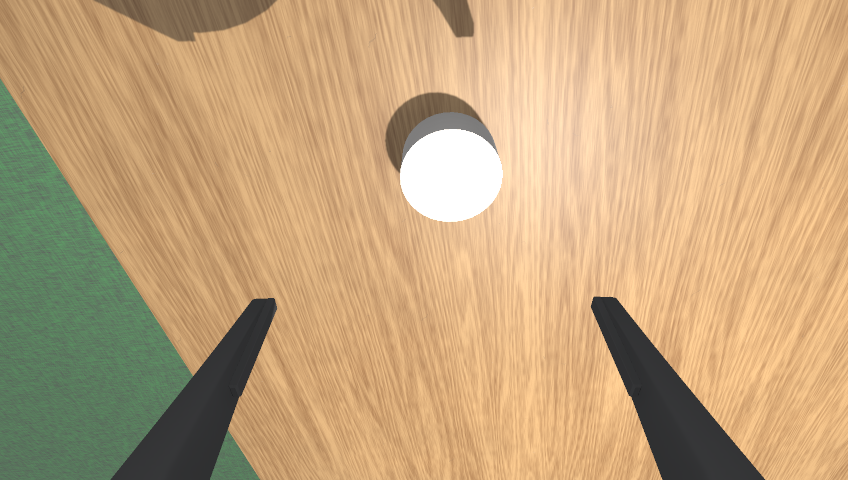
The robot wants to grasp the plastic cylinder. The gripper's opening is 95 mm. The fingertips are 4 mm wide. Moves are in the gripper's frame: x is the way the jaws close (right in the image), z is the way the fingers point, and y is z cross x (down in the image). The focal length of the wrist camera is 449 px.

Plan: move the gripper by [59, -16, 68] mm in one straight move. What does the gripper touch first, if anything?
Nothing
